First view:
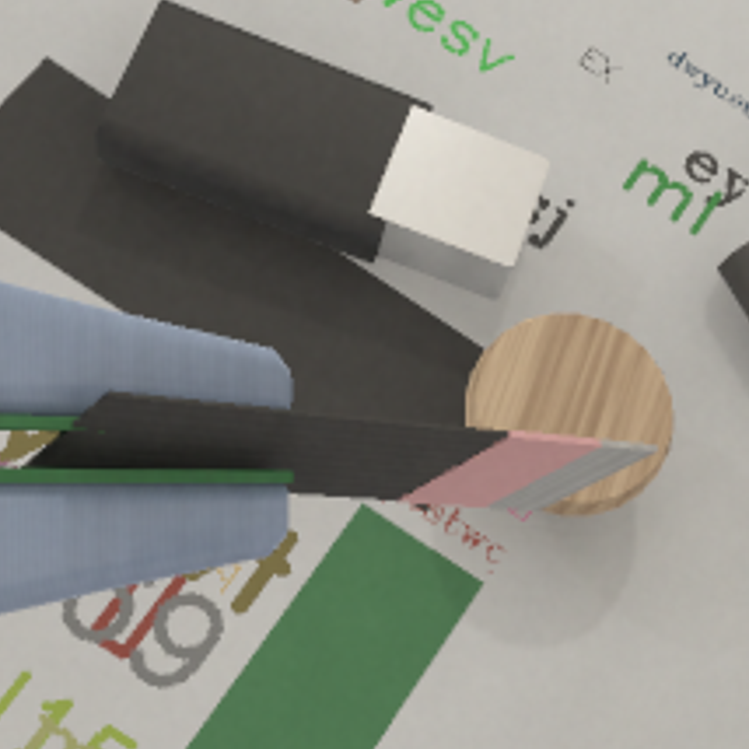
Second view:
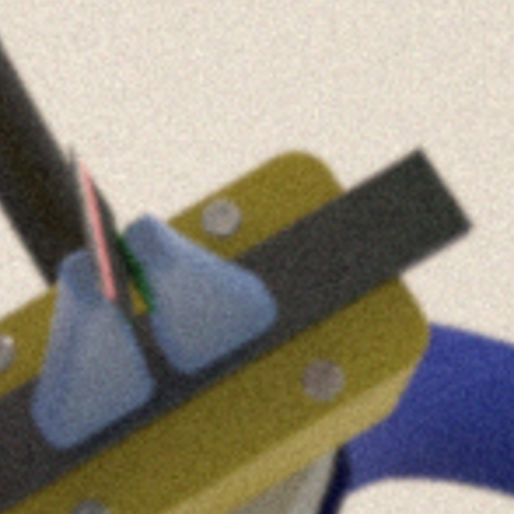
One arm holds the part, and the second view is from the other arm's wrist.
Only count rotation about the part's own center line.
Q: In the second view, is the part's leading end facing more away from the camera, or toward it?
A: Toward
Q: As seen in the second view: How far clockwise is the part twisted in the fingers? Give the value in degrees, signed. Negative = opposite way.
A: 19
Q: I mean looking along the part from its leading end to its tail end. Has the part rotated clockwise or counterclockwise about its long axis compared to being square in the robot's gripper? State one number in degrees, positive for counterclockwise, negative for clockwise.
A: -19
